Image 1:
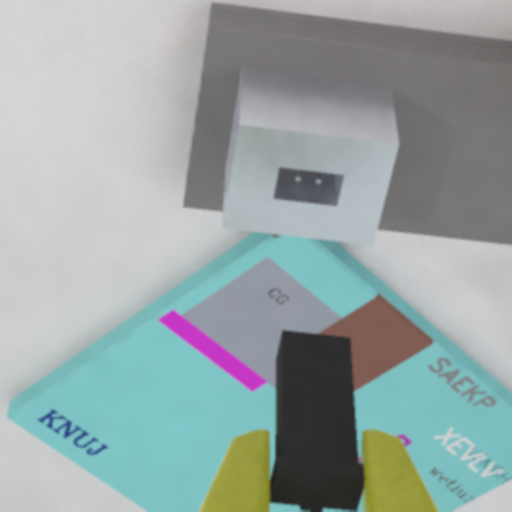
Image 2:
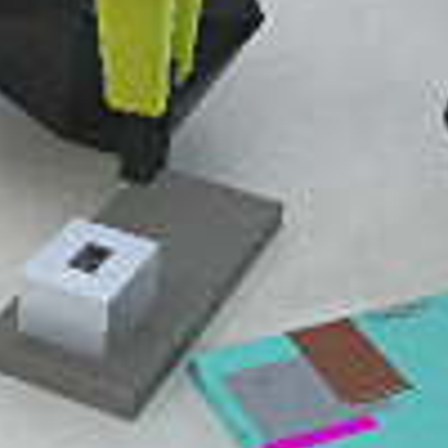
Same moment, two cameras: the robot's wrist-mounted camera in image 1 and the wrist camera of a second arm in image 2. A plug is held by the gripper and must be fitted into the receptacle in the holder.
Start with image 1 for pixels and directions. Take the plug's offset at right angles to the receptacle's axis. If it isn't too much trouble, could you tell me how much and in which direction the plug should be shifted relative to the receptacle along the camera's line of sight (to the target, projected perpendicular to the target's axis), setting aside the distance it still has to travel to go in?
9 mm toward the camera
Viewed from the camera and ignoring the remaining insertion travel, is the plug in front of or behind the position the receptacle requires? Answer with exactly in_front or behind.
behind
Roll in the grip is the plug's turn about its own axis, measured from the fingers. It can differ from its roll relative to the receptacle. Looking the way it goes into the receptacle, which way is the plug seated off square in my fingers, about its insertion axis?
Clockwise
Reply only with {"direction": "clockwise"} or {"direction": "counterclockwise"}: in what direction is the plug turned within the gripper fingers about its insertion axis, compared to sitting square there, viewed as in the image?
{"direction": "clockwise"}
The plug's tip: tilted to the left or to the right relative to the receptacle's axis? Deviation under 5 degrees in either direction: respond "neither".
neither
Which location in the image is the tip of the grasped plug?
(312, 346)
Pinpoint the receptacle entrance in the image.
(308, 187)
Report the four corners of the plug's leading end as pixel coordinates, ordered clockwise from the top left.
(282, 328), (350, 335), (342, 365), (275, 357)
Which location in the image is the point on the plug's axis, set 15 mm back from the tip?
(315, 443)
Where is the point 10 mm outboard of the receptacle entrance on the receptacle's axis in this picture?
(310, 235)
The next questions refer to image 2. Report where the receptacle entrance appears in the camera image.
(90, 258)
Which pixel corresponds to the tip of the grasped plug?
(143, 172)
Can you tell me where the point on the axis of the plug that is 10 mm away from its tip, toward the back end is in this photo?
(146, 124)
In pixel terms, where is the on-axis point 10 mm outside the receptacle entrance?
(92, 214)
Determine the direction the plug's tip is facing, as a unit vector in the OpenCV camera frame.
[0.02, 0.80, 0.60]
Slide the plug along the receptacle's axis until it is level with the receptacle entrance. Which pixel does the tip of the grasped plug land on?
(137, 267)
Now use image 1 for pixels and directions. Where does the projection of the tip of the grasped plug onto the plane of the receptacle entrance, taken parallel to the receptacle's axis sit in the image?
(309, 236)
